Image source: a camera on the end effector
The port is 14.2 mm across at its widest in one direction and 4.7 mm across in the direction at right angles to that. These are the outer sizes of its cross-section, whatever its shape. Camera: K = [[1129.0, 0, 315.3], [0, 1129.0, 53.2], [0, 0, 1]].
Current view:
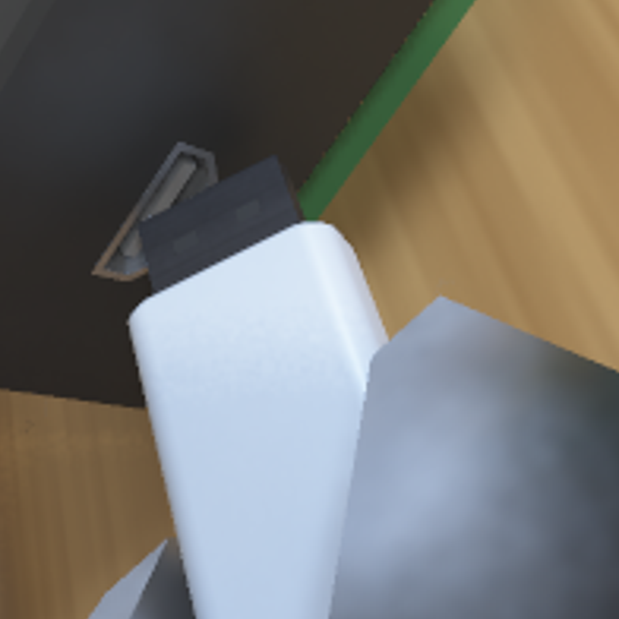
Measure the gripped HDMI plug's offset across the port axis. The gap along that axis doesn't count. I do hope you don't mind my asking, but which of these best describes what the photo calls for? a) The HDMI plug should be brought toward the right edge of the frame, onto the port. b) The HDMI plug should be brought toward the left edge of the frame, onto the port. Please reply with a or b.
b
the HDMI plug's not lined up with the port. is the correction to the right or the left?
to the left
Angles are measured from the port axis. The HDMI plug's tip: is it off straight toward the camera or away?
Toward, by 12°.
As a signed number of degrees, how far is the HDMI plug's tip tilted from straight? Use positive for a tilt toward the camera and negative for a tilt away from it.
+12°
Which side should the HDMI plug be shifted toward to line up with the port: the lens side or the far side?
the far side
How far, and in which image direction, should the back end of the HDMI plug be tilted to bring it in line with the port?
8° to the right
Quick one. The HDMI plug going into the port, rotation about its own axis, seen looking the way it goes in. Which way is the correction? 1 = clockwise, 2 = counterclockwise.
2
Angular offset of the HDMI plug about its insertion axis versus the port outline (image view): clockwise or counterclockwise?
clockwise
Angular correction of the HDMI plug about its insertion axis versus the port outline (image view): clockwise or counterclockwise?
counterclockwise
